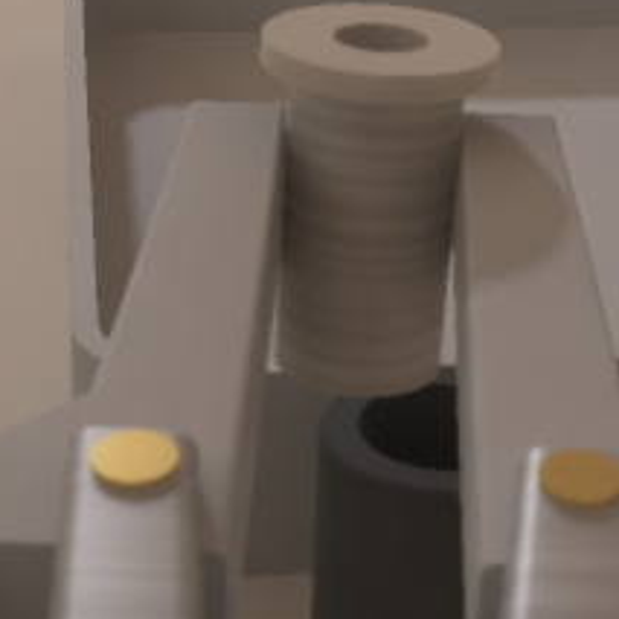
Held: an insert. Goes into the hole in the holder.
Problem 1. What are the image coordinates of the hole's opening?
(440, 425)
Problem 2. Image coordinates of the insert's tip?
(357, 357)
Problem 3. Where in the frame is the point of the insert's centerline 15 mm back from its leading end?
(370, 177)
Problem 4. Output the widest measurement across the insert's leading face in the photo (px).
167
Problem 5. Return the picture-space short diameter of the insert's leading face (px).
75
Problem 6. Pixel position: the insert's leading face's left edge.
(274, 351)
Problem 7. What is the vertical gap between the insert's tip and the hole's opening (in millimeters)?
10.2
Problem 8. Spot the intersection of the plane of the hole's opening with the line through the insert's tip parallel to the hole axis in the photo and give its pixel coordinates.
(352, 470)
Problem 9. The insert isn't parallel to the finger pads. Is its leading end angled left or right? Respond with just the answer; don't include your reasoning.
Left
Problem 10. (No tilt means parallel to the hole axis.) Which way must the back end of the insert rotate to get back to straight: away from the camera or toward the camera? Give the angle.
Toward the camera, 3°
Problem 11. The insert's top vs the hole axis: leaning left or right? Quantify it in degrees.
2° right
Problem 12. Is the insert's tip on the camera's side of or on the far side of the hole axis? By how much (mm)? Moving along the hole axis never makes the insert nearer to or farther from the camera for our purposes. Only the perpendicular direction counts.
7.7 mm to the camera's side
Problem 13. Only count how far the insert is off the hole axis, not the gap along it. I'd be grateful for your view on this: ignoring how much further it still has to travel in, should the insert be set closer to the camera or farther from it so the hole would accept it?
farther
